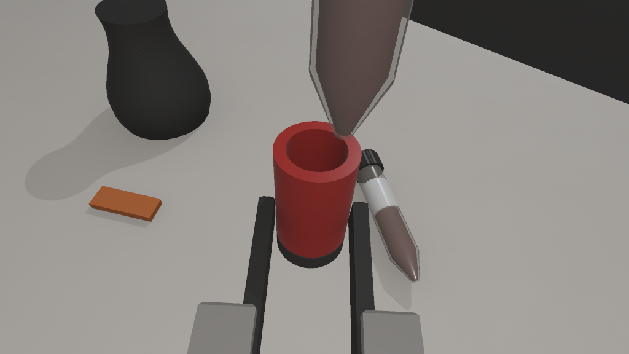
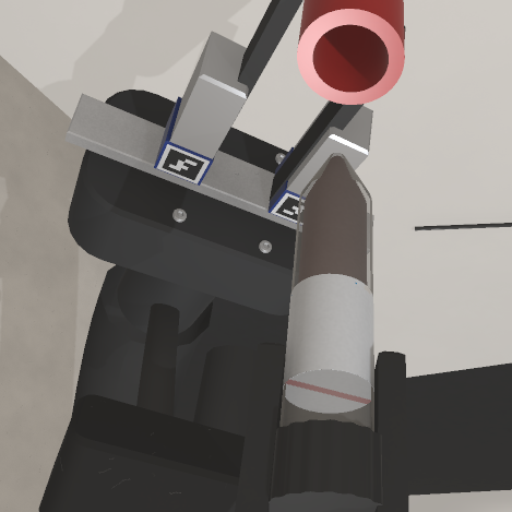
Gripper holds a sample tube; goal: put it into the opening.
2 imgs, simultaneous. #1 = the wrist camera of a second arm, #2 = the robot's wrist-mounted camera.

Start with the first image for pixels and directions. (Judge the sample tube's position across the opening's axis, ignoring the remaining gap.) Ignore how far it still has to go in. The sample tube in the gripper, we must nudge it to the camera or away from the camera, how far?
Away from the camera, 14.0 mm.

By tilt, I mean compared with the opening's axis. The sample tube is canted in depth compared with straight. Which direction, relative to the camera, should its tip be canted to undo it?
Away from the camera

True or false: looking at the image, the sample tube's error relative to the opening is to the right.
True

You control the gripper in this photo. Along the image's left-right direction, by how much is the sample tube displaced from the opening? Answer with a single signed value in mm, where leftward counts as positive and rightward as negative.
-6.2 mm

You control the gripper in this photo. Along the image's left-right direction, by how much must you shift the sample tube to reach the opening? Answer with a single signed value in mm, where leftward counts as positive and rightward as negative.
+6.2 mm
